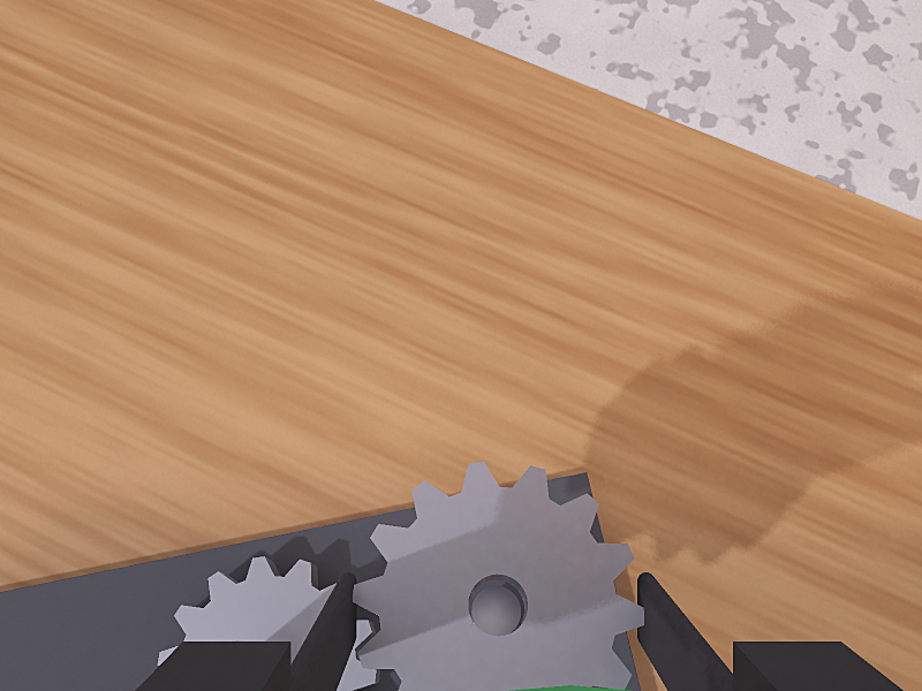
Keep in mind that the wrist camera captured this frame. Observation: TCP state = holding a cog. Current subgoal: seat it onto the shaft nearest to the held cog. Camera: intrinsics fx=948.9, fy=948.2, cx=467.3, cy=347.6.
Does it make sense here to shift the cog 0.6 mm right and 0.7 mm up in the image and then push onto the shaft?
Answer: Yes. It's already straight, so go ahead.

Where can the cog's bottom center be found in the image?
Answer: [496, 608]

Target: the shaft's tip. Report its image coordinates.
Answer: [496, 611]

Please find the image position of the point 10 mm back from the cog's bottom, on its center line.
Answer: [497, 605]

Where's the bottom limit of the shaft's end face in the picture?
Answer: [496, 637]

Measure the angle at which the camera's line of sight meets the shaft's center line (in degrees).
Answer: 4°

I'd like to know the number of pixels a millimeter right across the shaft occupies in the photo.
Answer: 4.7

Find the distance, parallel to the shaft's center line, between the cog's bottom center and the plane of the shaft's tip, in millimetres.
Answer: Hard to tell when looking along the axis: about 12 to 34 mm. A look from the side would help.

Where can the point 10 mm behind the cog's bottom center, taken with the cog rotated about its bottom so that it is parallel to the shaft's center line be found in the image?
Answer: [497, 605]

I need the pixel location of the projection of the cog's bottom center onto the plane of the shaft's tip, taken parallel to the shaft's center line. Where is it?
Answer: [493, 614]

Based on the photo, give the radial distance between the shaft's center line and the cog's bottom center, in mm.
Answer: 0.9 mm
